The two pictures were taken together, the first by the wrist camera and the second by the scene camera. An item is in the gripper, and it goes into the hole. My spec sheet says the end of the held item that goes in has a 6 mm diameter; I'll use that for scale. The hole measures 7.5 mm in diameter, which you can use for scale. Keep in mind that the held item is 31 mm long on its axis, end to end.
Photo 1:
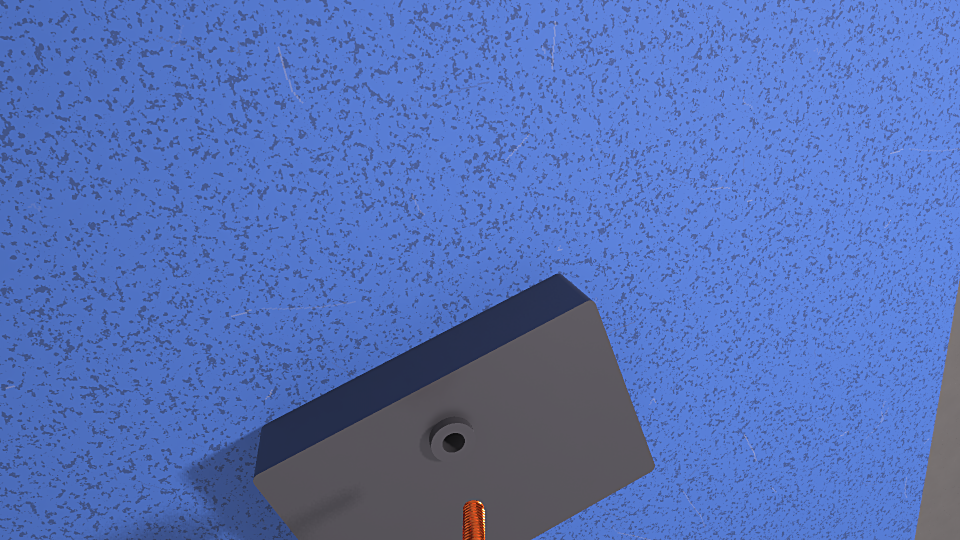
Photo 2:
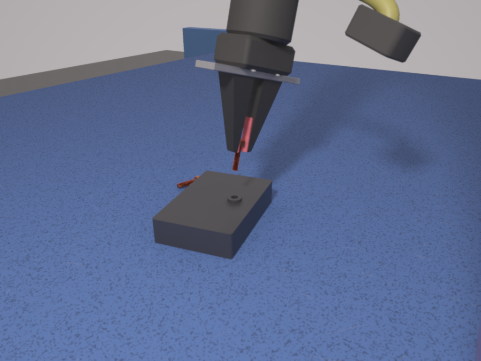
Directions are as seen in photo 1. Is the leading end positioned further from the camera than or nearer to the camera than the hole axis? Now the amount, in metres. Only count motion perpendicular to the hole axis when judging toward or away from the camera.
nearer, 0.0003 m
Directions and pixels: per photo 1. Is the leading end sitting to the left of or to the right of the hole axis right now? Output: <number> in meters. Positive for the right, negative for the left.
-0.0009
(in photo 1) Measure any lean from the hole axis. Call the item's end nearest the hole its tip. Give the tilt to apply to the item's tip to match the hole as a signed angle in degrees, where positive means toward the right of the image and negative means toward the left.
-14.3°
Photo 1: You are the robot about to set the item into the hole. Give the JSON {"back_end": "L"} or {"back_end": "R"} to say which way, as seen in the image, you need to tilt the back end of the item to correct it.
{"back_end": "R"}
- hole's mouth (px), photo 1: (453, 442)
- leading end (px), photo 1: (473, 508)
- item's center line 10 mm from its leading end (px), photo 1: (473, 537)
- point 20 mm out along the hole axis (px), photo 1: (469, 485)
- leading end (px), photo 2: (234, 170)
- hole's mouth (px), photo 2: (234, 197)
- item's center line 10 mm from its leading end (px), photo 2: (236, 160)
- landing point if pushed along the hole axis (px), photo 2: (235, 196)
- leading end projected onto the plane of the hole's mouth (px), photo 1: (450, 443)
